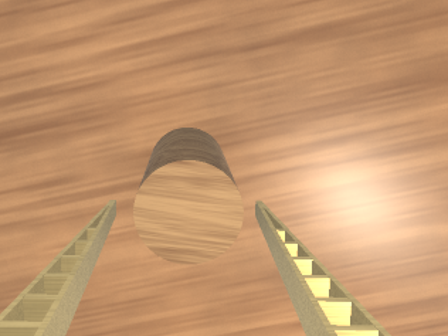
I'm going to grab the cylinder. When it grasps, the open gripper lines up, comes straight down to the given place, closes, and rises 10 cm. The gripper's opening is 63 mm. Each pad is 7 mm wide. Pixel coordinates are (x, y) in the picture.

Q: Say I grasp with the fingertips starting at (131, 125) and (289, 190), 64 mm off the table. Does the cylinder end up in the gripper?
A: No.
